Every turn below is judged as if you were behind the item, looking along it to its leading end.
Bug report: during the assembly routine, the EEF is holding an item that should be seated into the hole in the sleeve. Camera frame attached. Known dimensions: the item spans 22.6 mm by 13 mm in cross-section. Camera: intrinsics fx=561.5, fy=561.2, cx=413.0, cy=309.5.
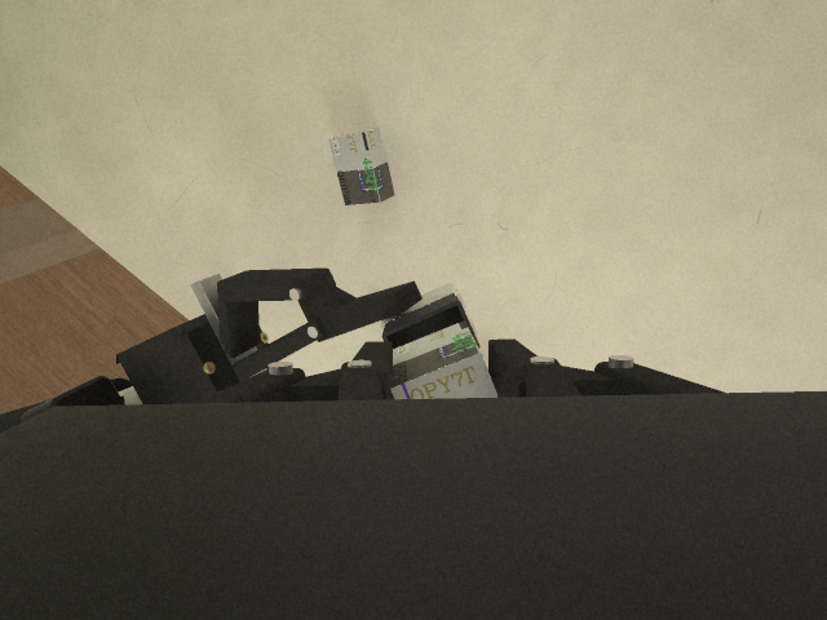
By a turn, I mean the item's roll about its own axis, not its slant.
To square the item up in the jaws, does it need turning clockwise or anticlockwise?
clockwise
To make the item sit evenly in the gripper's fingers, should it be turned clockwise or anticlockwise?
clockwise
